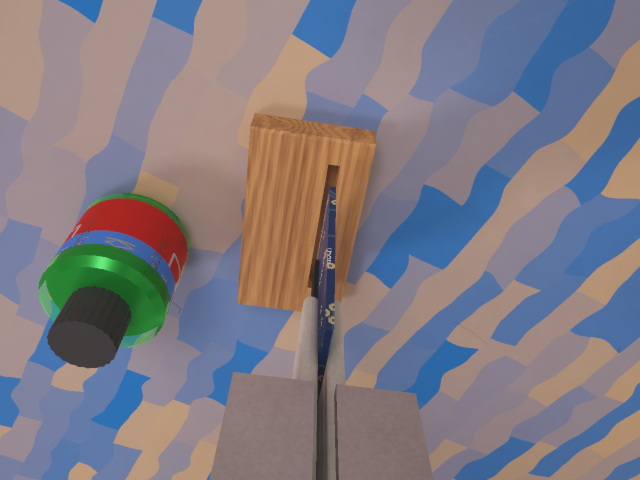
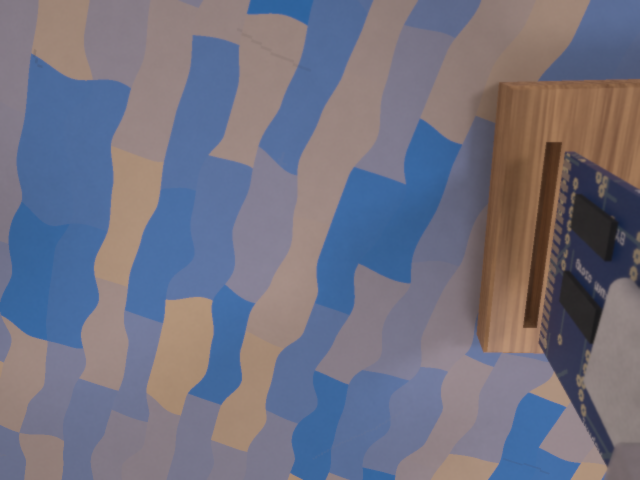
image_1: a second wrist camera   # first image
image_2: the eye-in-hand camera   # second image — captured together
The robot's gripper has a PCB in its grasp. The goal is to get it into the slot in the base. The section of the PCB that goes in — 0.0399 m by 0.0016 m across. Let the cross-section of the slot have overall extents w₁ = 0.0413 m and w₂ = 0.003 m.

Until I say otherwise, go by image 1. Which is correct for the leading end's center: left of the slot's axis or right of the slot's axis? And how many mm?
0.1 mm left
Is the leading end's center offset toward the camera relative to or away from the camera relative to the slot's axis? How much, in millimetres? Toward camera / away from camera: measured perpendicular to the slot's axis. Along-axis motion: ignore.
0.7 mm away
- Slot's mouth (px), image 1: [322, 231]
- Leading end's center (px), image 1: [321, 251]
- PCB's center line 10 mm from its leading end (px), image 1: [319, 275]
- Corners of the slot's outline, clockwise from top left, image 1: [328, 164], [340, 166], [317, 288], [307, 287]
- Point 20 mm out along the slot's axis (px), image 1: [319, 278]
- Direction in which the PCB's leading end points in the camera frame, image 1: [0.03, -0.59, 0.81]
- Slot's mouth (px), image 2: [541, 241]
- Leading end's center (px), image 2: [554, 253]
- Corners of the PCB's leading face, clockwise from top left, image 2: [564, 151], [573, 151], [546, 342], [538, 342]
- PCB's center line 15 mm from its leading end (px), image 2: [584, 288]
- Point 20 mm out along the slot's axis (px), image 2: [576, 283]
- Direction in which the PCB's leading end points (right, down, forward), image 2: [0.08, -0.36, 0.93]
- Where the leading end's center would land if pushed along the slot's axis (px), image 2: [541, 238]
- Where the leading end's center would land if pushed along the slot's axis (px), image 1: [321, 233]
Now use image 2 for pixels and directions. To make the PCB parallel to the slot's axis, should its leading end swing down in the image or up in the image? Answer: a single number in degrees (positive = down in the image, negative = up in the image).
0
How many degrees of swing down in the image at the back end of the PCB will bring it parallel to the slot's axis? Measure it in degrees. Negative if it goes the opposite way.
0
